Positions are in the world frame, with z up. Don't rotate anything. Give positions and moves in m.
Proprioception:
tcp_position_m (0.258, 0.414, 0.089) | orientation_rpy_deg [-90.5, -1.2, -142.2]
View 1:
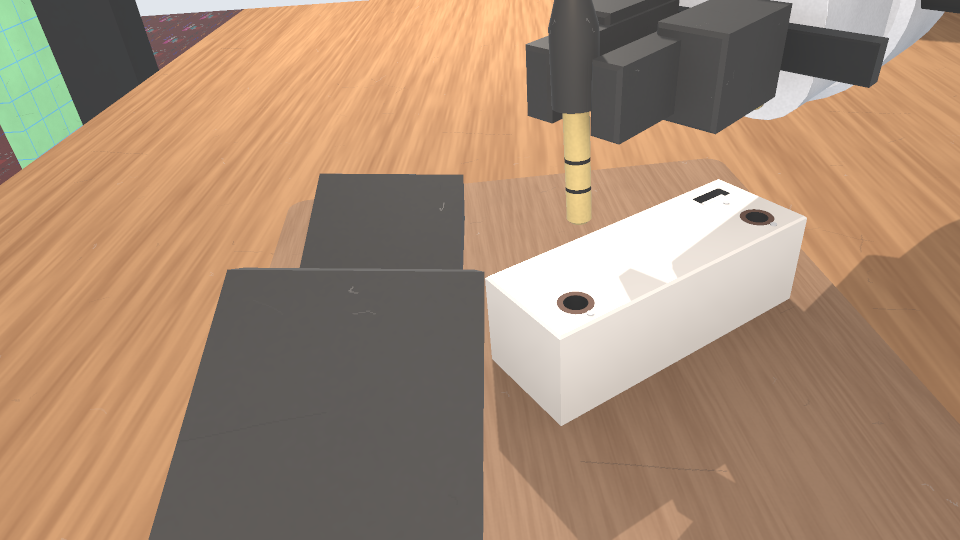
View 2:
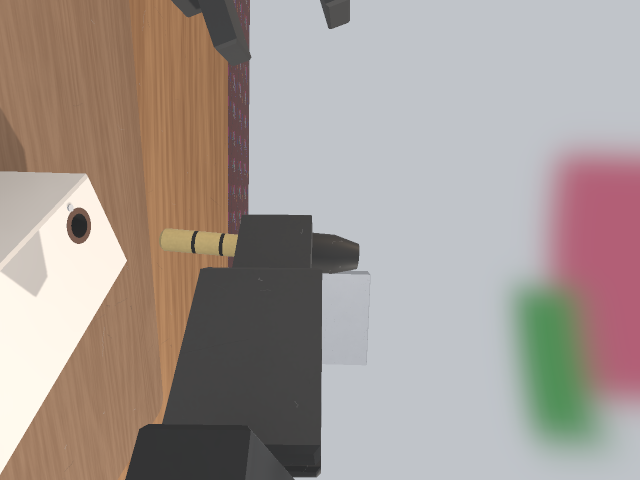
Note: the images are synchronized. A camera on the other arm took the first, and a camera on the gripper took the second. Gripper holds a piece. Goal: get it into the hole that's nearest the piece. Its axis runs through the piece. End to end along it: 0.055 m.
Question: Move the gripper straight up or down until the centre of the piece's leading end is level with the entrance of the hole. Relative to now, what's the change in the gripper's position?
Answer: (0.000, 0.000, -0.024)
